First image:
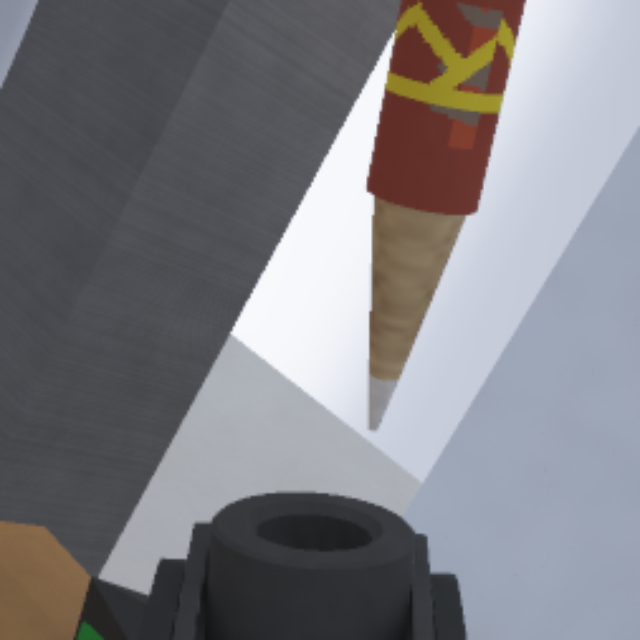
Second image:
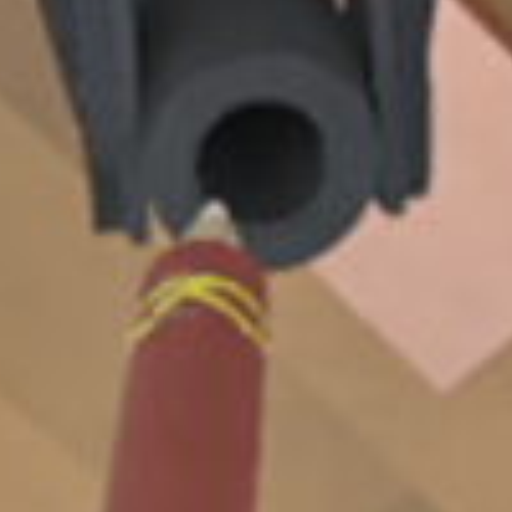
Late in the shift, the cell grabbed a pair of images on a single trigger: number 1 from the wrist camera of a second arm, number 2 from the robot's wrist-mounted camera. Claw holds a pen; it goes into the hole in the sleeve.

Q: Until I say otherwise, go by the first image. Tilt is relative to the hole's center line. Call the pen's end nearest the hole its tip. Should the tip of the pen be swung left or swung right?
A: It should be swung right.
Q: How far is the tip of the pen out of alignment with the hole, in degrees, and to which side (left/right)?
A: 6.1 degrees, left
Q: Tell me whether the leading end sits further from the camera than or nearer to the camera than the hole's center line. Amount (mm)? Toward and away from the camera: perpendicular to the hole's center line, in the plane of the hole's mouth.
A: nearer, 1.3 mm
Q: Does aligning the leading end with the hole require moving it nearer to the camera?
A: no
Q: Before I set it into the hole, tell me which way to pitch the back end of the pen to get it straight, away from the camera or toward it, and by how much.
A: Away from the camera by 6.0°
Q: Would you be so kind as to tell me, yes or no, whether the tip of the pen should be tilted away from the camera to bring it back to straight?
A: No
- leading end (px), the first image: (372, 429)
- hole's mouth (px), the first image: (314, 524)
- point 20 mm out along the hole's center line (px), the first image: (332, 286)
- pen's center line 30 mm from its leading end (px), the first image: (455, 38)
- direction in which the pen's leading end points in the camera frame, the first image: [-0.18, 0.89, 0.42]
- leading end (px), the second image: (215, 207)
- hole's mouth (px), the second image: (263, 168)
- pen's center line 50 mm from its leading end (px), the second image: (181, 495)
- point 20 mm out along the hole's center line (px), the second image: (288, 287)
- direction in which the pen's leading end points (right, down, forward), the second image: [0.11, -0.48, 0.87]
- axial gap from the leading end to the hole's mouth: 9.1 mm
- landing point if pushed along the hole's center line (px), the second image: (206, 156)
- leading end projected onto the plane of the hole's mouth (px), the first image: (363, 534)
